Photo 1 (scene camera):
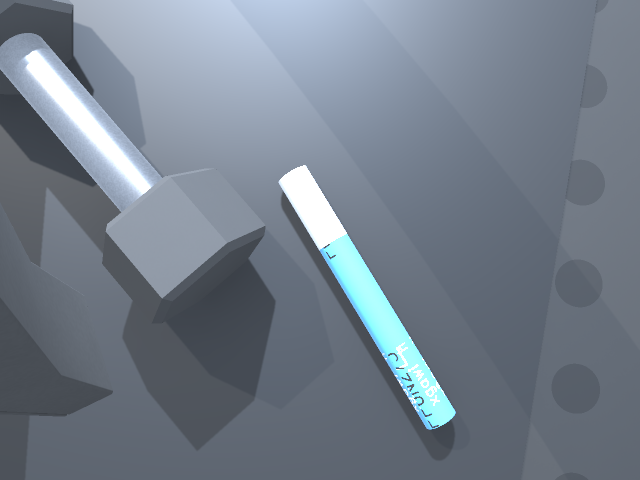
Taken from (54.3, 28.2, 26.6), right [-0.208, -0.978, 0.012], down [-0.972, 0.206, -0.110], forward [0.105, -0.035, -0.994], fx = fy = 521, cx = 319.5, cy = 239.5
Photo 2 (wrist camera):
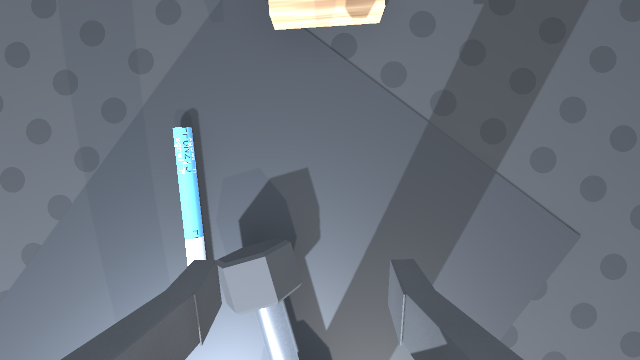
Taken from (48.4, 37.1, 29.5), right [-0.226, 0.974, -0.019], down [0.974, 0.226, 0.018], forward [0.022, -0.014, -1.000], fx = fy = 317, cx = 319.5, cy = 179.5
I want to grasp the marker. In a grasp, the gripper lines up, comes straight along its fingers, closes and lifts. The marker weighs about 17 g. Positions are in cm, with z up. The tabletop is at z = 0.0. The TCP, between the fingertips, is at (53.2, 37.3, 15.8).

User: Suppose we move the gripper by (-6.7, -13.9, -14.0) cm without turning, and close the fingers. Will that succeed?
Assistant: No

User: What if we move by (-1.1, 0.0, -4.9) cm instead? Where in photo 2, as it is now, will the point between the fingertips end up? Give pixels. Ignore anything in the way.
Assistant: (313, 235)

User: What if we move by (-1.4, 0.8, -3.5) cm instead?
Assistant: (328, 238)

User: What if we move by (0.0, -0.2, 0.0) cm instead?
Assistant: (300, 281)

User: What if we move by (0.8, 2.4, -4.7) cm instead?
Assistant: (346, 276)

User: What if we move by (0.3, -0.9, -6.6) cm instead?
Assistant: (295, 248)

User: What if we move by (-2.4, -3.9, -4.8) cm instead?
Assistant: (254, 199)

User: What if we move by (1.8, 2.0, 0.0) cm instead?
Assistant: (339, 333)
